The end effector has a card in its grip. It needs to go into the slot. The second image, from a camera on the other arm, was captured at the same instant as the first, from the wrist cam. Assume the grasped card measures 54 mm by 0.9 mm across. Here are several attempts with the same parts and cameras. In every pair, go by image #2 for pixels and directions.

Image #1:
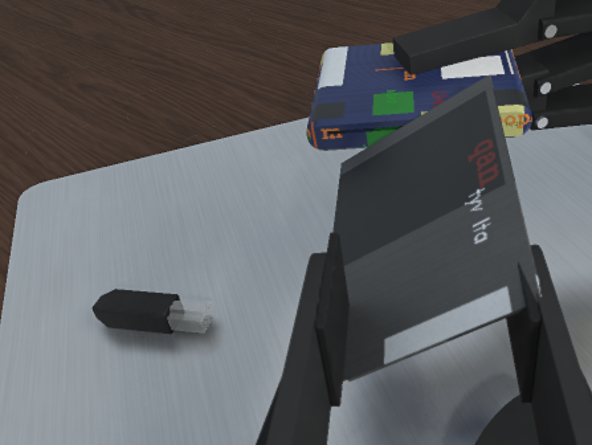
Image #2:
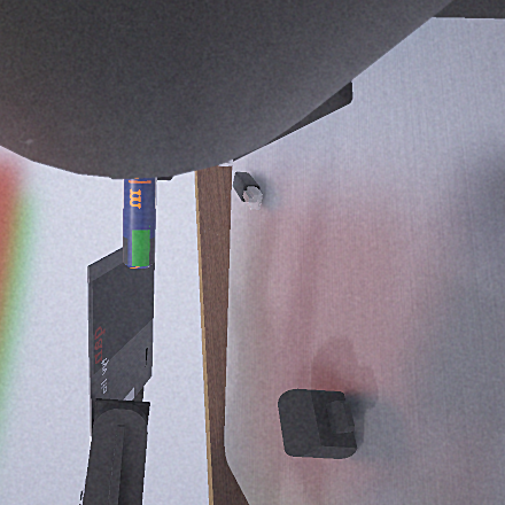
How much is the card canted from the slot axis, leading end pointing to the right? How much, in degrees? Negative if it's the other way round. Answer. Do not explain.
0

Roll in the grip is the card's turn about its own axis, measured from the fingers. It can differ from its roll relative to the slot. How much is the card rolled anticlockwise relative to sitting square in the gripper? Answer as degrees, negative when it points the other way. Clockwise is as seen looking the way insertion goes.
32

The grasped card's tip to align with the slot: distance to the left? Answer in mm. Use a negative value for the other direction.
-4.7

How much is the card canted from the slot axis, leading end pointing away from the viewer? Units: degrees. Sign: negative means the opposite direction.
0

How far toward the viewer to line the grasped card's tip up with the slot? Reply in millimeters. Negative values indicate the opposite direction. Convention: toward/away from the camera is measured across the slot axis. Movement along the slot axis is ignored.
0.3
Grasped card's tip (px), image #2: (125, 245)
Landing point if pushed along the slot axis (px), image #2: (126, 235)
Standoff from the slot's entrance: 4.8 mm

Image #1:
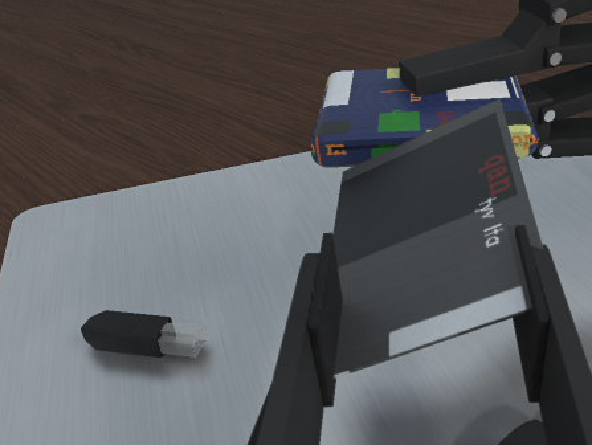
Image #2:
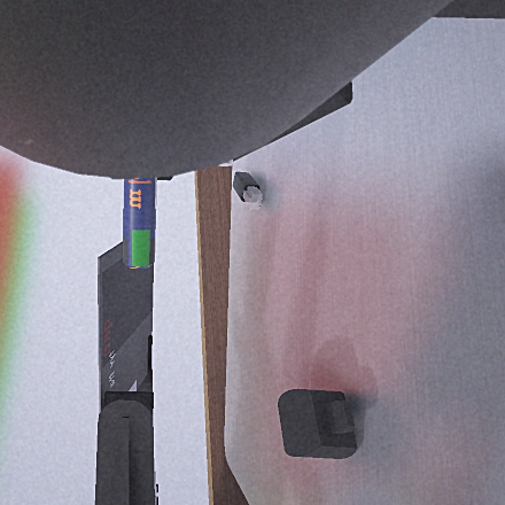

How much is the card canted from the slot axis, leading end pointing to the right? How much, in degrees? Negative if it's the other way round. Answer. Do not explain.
0

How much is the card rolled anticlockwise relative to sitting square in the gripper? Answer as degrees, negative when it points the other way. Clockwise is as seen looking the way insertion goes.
25

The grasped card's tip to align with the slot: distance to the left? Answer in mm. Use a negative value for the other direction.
-2.8

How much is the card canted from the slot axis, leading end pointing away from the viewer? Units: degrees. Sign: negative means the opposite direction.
0

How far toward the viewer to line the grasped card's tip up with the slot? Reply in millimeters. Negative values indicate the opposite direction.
0.0
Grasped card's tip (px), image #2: (130, 236)
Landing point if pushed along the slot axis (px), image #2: (130, 235)
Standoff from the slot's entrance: 0.5 mm

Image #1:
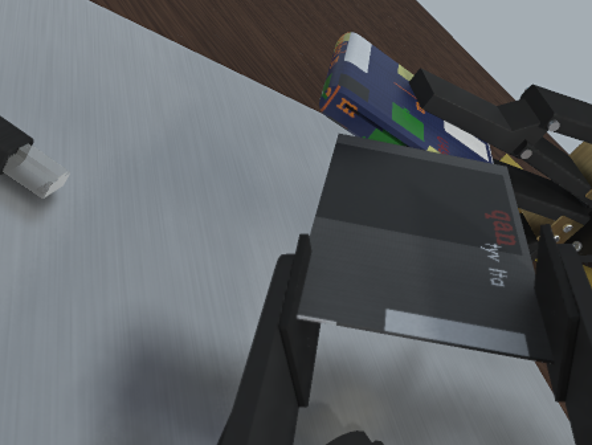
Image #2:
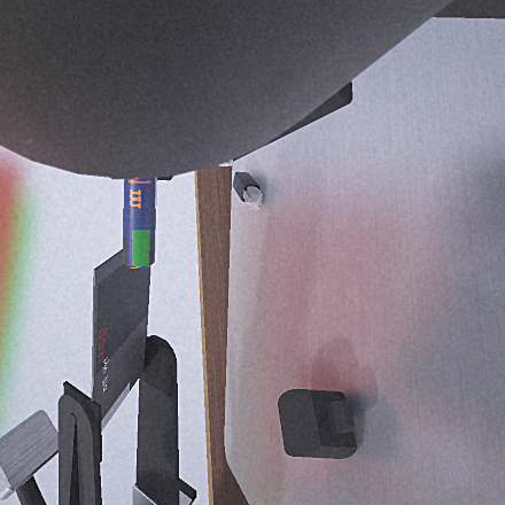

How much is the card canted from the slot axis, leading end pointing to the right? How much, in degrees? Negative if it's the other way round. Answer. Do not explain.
2

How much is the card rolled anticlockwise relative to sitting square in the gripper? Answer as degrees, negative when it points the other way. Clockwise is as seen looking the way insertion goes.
-15

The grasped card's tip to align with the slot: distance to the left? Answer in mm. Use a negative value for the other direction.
-4.0

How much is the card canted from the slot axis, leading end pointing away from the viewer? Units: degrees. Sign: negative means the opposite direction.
-3

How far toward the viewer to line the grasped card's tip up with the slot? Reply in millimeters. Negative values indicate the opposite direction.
-0.1
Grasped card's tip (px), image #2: (127, 245)
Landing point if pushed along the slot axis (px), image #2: (127, 235)
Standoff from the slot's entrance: 4.8 mm

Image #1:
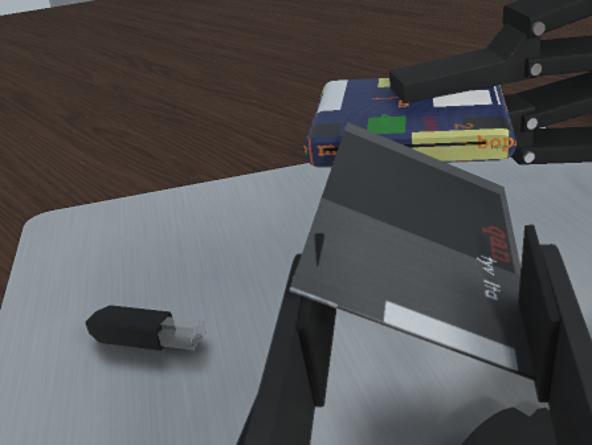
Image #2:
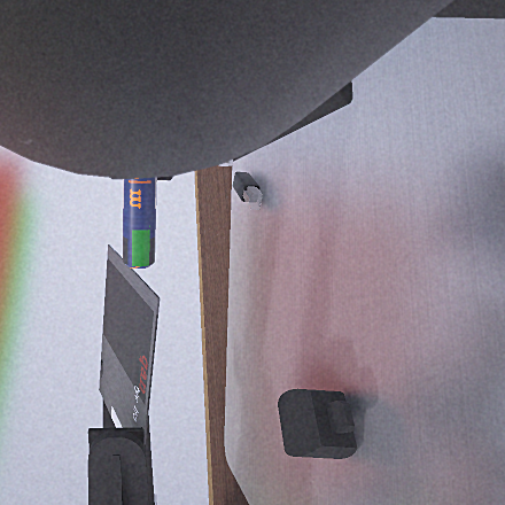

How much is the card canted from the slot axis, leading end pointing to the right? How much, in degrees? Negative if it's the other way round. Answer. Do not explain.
4

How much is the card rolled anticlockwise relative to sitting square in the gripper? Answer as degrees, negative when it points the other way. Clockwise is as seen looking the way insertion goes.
-26

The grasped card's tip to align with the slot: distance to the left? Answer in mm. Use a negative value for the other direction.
-2.5

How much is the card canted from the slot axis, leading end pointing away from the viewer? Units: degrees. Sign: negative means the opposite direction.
-2

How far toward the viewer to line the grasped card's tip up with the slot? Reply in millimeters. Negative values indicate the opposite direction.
-7.5
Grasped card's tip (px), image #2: (130, 267)
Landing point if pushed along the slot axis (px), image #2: (130, 241)
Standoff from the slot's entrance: 11.9 mm

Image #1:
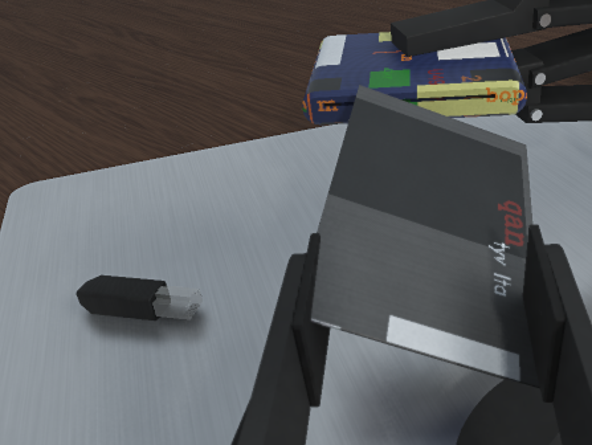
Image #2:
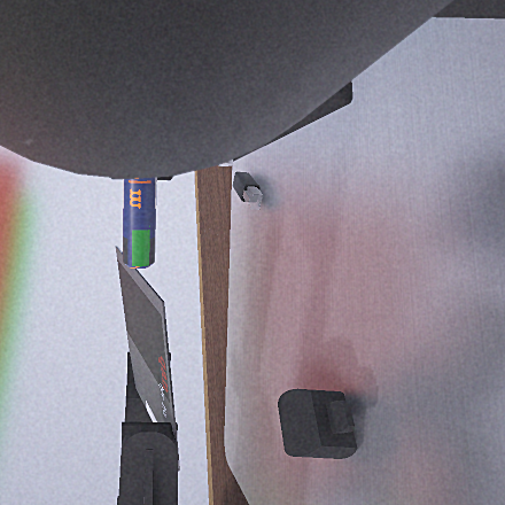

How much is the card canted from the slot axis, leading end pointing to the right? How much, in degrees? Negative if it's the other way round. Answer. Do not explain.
-7

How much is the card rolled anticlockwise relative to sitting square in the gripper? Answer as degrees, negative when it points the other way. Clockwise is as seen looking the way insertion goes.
-23

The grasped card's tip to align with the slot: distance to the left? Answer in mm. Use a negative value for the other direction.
0.1

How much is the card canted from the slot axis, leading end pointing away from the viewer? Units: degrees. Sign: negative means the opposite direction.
-6

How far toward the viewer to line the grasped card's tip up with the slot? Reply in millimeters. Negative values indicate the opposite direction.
-10.6
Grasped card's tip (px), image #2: (136, 269)
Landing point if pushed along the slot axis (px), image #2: (136, 243)
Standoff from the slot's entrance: 11.6 mm
